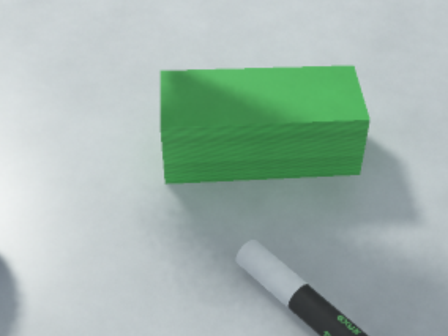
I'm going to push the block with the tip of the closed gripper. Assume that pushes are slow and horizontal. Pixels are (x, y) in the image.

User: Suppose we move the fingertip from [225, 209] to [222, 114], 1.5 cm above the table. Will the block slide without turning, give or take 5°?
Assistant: No.

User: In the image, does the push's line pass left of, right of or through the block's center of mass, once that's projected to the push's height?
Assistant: Left of it
